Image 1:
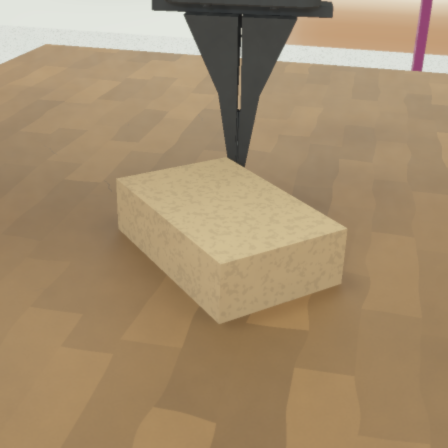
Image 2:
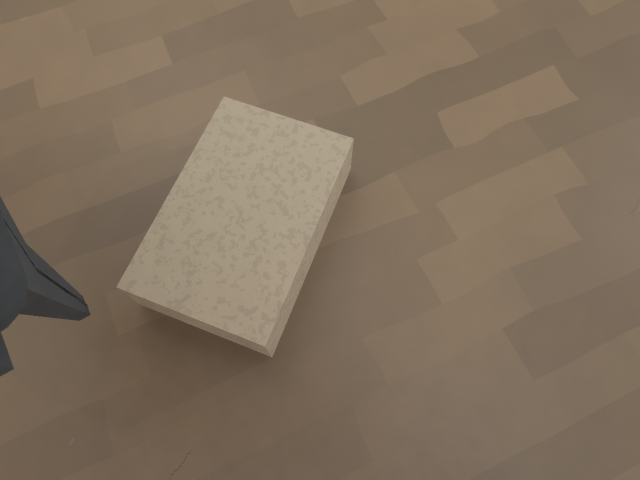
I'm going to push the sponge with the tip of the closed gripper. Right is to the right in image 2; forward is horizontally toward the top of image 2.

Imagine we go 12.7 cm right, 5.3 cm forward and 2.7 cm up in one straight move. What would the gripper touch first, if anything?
The sponge
